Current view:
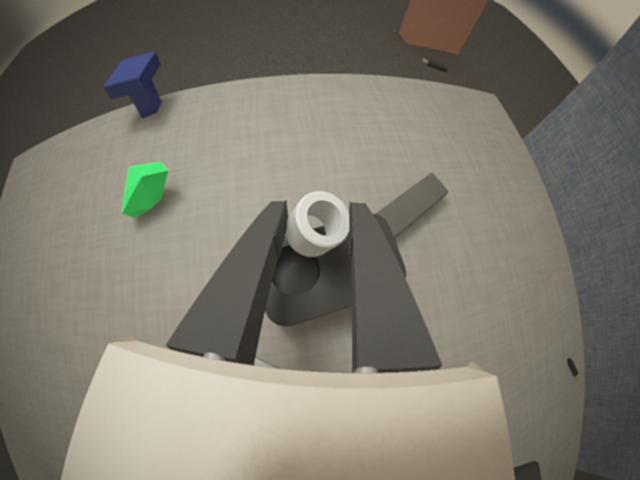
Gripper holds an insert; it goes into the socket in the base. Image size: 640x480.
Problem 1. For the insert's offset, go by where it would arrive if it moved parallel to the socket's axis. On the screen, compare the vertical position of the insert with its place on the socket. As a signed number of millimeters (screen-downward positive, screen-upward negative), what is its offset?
-18.0 mm
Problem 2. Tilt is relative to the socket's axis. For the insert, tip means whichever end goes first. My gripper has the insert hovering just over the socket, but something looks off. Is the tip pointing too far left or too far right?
Too far left.
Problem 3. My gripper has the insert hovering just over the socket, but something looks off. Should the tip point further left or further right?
Further right.
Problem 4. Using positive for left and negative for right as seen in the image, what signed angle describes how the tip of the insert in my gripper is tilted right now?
15.8°
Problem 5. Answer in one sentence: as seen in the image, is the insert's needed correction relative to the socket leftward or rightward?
Its needed correction is leftward.
